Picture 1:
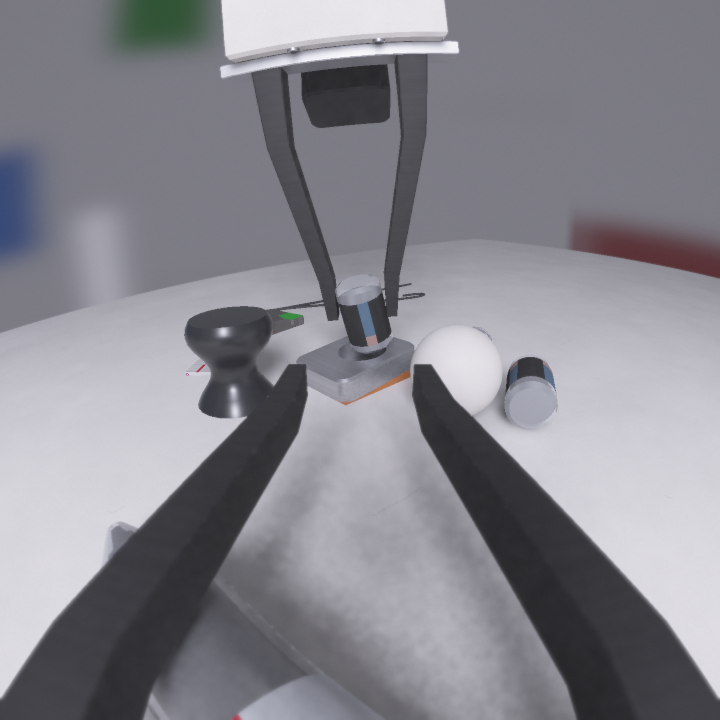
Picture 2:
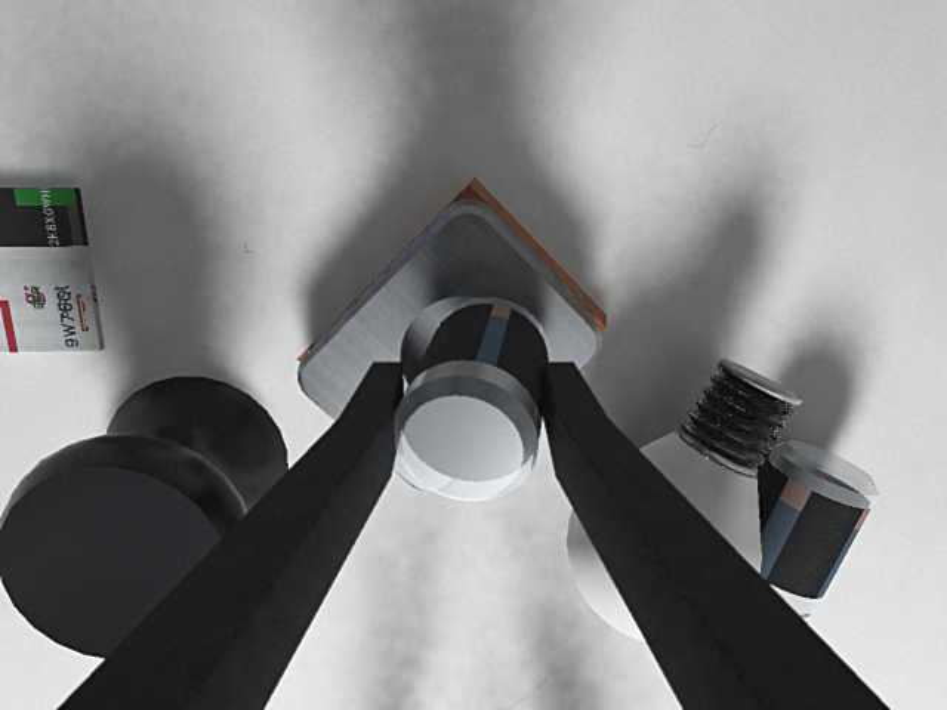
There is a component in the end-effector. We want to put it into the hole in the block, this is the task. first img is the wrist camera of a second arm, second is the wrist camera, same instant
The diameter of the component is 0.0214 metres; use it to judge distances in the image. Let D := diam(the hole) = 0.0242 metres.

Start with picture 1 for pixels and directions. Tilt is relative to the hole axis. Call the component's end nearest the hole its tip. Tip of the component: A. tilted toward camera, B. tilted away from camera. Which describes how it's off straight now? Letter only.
B
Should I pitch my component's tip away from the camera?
No.
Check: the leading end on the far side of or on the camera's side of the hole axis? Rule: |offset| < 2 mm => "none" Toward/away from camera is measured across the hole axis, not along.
far side
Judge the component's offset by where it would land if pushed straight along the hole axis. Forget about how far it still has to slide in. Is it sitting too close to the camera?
No
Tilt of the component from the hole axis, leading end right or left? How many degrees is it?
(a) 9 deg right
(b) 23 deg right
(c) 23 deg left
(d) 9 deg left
a
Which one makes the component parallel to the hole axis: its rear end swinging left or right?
right
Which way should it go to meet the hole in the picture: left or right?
Left
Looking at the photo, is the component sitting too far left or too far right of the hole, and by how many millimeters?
Too far right, 5 mm
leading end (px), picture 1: [372, 343]
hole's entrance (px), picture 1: [361, 350]
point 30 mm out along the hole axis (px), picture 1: [355, 291]
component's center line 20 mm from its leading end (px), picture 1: [362, 308]
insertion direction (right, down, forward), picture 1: [0.09, 0.90, 0.43]
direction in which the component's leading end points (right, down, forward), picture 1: [0.24, 0.83, 0.51]
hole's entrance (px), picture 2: [463, 358]
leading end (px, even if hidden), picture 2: [492, 346]
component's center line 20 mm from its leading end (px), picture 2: [476, 400]
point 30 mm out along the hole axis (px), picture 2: [459, 429]
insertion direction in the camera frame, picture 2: [0.01, -0.35, 0.94]
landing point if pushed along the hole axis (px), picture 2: [491, 343]
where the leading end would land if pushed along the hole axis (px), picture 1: [372, 346]
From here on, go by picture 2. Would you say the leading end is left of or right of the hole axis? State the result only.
right
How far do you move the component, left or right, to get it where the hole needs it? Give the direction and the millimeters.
5 mm left
